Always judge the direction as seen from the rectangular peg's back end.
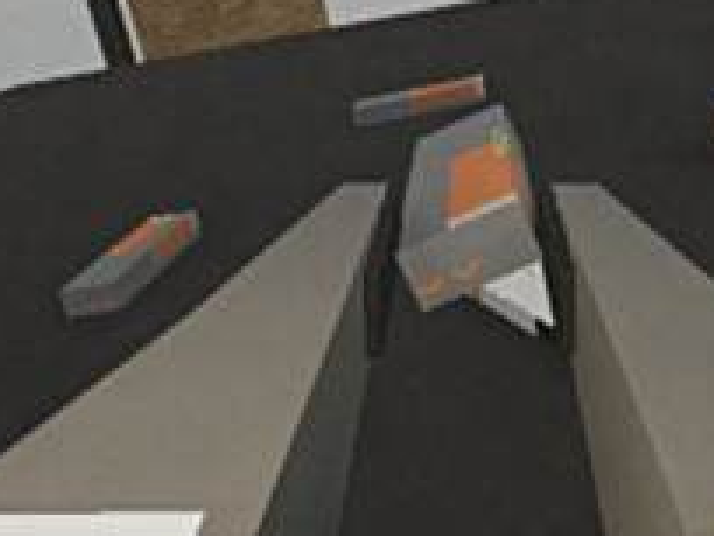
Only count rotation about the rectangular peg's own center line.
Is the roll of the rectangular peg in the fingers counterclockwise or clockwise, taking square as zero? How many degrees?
25 degrees counterclockwise
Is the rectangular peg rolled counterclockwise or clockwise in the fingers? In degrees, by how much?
25 degrees counterclockwise
